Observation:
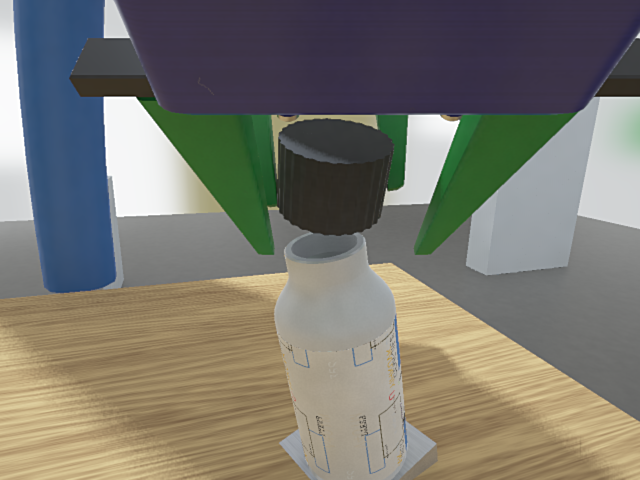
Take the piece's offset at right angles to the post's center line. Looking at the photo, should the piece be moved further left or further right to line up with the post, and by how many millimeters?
Further left, 4.6 mm

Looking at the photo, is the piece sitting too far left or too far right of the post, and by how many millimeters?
Too far right, 4.6 mm

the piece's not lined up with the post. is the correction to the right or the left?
to the left

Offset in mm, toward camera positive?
2.8 mm

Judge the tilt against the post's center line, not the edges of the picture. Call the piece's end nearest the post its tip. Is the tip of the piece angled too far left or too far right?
Too far left

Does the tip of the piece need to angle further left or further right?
Further right

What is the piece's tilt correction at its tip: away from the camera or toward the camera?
The tip needs 14° toward the camera.

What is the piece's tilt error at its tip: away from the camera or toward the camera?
The tip is off by 14° away from the camera.

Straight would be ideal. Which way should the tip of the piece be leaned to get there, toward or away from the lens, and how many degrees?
Toward the lens, 14°
